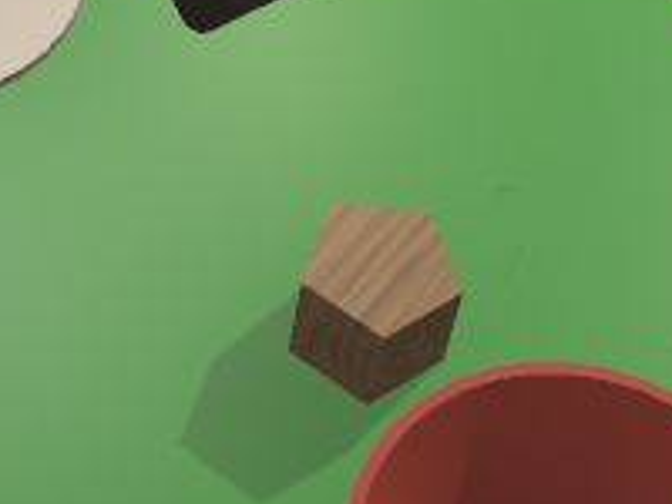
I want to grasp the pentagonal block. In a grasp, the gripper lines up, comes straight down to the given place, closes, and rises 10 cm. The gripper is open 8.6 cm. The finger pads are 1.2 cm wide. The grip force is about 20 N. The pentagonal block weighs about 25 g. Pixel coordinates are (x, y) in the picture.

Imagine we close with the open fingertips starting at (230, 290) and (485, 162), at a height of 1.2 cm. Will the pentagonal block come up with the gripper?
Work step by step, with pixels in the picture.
Way in: clear.
The fingers overlap it by 2.4 cm from their tips.
They only catch its edge, so the first finger pushes it aside.
Answer: No.
